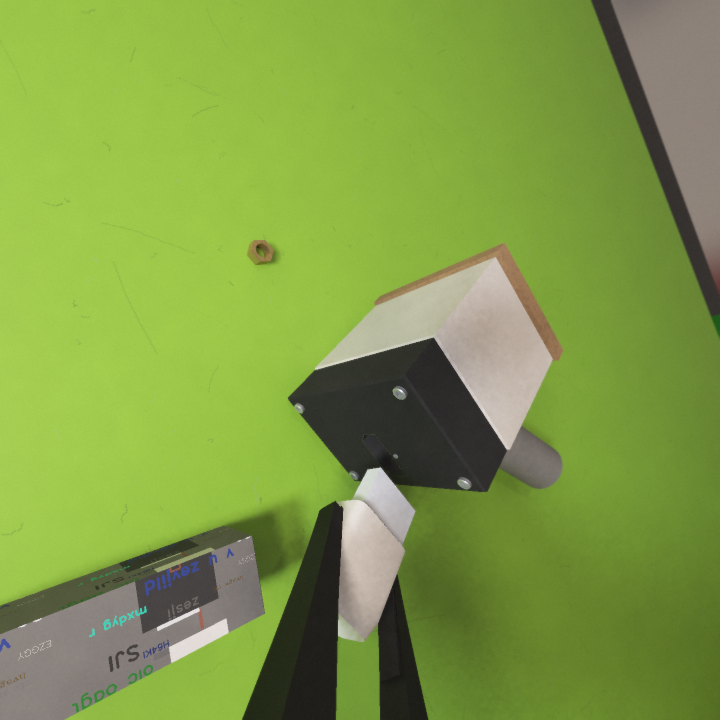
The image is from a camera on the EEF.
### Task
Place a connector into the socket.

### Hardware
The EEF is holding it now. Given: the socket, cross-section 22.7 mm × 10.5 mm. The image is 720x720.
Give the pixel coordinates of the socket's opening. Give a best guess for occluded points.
(382,455)

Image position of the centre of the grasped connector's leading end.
(387,490)

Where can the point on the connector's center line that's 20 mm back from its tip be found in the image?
(365,539)

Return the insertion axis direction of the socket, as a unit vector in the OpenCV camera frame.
[0.55, -0.61, 0.57]

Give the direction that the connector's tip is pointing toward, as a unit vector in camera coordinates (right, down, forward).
[0.41, -0.58, 0.71]

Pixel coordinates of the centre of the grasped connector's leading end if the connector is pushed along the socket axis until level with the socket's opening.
(407,460)

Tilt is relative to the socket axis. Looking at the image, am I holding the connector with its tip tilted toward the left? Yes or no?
Yes

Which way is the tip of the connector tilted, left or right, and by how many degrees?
Left, 7 degrees

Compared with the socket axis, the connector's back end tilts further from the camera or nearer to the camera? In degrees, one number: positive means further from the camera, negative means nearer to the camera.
-9

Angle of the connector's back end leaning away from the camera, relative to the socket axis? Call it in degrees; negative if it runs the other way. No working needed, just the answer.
-9

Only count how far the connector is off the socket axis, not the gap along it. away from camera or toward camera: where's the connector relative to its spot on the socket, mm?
toward camera, 9 mm
